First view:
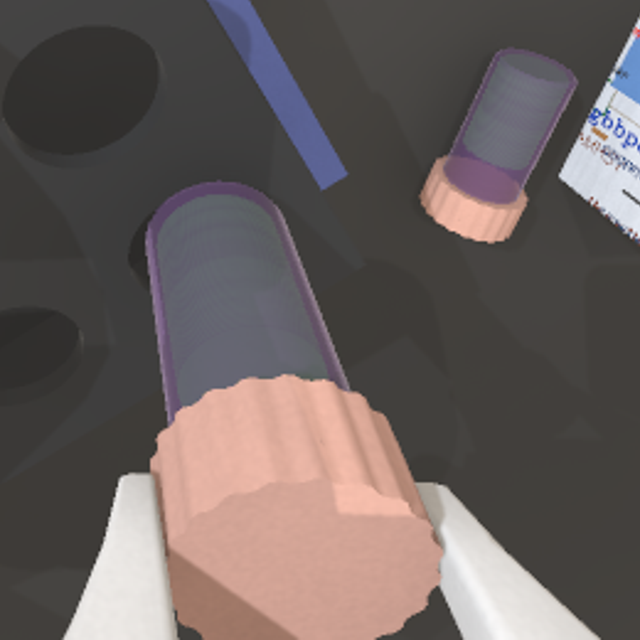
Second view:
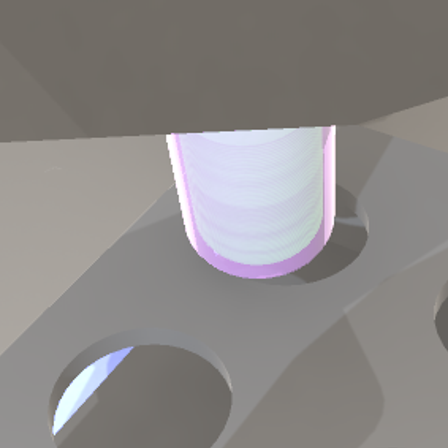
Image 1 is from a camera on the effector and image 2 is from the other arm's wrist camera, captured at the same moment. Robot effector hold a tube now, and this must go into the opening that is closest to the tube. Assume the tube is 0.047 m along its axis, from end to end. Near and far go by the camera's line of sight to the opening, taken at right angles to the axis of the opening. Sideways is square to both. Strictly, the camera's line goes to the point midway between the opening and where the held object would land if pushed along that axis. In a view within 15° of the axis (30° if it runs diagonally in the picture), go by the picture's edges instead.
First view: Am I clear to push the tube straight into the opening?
Not yet. Tilt the tube's rear end 9.6 degrees right and 10.5 degrees away from the camera, pivoting on its tip. Shift the tube 2.6 mm left and 2.5 mm away from the camera. Then slide it straight in.
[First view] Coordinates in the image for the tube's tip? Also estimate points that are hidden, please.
[214, 236]
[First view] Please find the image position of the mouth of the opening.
[198, 244]
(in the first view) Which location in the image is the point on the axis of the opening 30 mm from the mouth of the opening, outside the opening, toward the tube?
[294, 429]
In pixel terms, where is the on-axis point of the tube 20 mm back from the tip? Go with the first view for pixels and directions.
[241, 342]
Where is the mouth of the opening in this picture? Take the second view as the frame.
[288, 226]
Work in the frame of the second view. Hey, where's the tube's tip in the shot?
[259, 216]
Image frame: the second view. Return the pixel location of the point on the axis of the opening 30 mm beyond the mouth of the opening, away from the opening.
[272, 31]
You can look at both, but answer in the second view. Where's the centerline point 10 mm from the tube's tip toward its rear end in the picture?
[254, 171]
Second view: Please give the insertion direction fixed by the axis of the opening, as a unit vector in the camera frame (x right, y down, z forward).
[0.13, 0.79, 0.60]
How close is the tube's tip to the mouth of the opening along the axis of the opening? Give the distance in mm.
2.2 mm
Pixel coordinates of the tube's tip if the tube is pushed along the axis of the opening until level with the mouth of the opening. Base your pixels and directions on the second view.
[260, 229]
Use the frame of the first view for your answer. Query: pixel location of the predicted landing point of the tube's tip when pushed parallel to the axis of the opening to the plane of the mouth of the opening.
[208, 225]
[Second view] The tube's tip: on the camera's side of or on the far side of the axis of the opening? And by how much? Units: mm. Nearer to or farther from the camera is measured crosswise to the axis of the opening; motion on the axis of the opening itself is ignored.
0.1 mm to the camera's side
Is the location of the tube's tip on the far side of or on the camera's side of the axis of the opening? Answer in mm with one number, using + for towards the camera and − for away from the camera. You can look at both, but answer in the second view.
0.1
